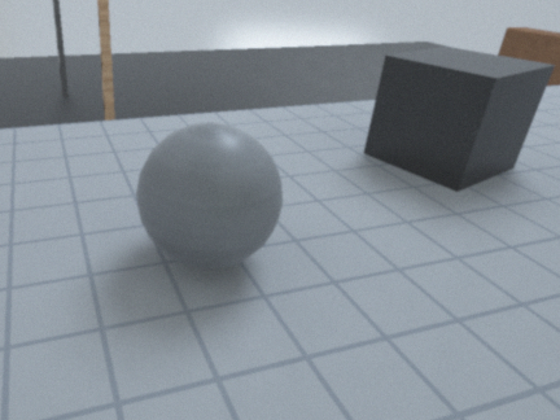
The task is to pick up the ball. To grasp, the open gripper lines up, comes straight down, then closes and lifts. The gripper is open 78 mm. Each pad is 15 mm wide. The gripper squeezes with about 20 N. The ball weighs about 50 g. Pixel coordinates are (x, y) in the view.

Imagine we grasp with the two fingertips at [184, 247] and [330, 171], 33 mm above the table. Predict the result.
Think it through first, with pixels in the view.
Way in: clear.
The fingers overlap it by 14 mm from their tips.
They meet a corner or a slope.
That's too steep for friction to hold.
Answer: It slips out as the fingers close.
